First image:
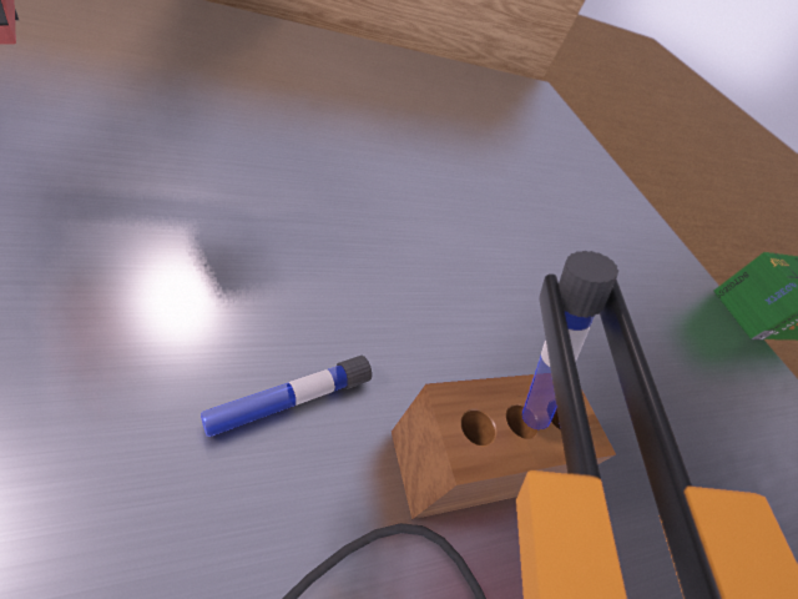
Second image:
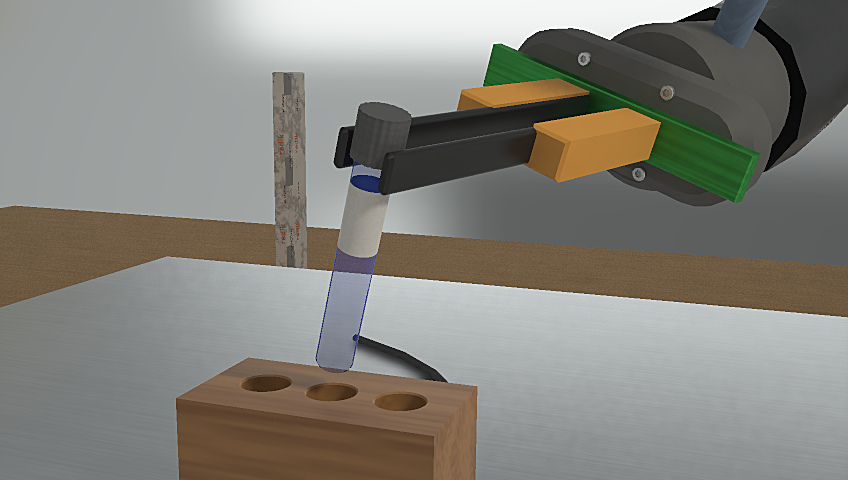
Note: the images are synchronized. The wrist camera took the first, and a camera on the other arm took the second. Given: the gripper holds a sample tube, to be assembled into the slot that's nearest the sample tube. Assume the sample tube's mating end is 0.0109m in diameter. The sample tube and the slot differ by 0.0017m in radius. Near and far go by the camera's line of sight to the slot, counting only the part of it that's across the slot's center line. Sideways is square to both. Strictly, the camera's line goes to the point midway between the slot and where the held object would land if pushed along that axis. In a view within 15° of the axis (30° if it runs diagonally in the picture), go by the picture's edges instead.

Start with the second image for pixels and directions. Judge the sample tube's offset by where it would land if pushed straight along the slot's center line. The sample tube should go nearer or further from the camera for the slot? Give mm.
Nearer, 2 mm.
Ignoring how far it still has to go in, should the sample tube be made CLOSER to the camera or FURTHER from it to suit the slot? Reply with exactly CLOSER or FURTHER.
CLOSER
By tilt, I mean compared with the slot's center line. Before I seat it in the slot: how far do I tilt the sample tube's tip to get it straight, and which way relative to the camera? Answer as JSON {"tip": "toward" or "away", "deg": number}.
{"tip": "toward", "deg": 17}
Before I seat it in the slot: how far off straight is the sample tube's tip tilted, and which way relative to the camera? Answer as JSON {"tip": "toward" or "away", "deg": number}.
{"tip": "away", "deg": 17}
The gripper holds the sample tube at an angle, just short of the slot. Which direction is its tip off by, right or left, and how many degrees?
Left, 10 degrees
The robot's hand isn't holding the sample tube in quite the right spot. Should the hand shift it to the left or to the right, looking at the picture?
It should shift it to the left.
